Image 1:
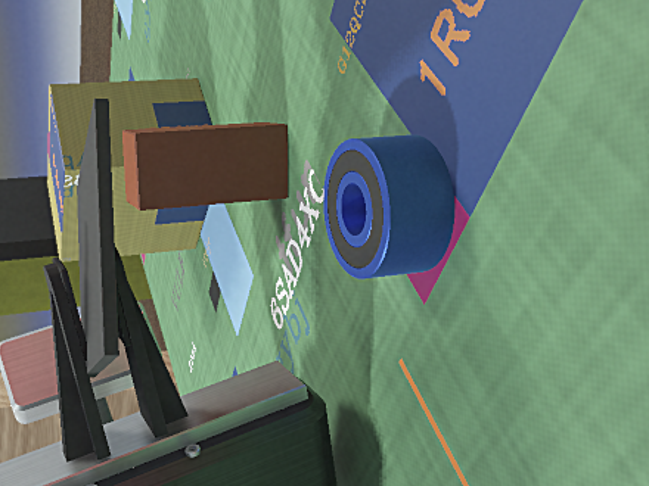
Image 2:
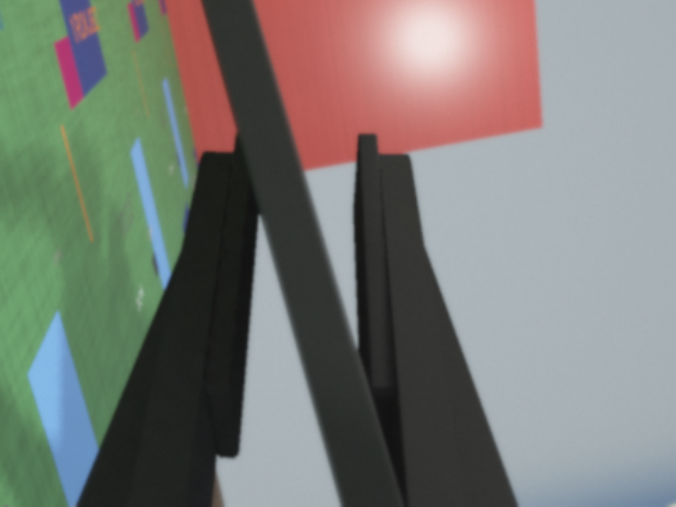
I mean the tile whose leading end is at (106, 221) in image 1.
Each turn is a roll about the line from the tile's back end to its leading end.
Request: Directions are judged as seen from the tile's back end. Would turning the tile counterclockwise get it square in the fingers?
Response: no
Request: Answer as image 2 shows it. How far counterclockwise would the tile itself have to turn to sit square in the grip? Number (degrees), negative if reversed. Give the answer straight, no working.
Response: -16.9
